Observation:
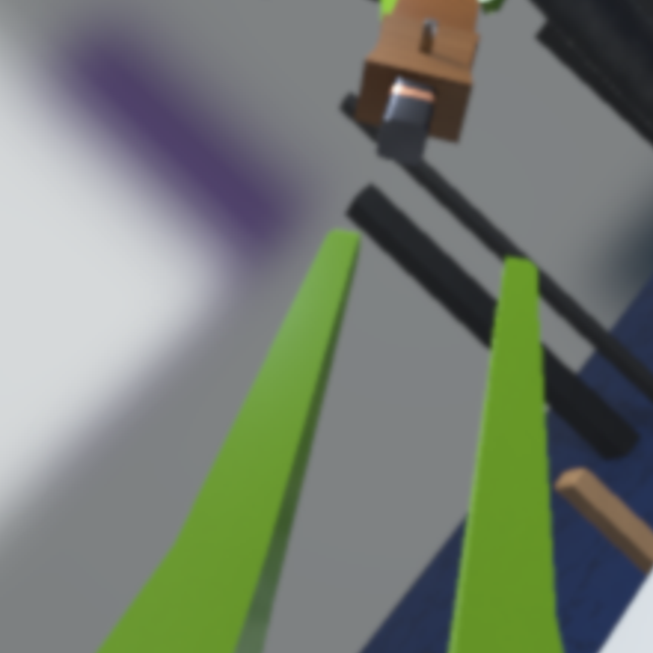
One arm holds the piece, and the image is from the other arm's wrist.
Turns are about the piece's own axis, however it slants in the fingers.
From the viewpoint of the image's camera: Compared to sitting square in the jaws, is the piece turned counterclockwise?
No

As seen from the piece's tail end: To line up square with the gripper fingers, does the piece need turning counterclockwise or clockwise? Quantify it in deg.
Clockwise, 27°
